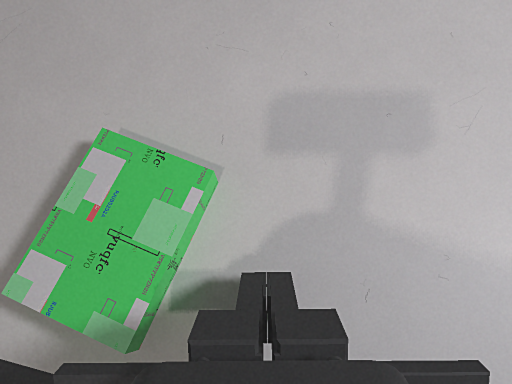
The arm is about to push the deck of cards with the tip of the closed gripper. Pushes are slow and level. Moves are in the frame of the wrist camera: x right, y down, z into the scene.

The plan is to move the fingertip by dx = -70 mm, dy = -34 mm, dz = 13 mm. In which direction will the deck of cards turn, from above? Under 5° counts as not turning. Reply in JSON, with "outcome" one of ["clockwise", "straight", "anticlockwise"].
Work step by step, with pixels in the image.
The push goes from (266, 292) to (121, 215).
In the image, it goes mostly left.
The center of mass is at (119, 233).
The push's line passes above the center of mass.
Pushing left, above the center of mass, turns it counterclockwise.
Answer: {"outcome": "anticlockwise"}
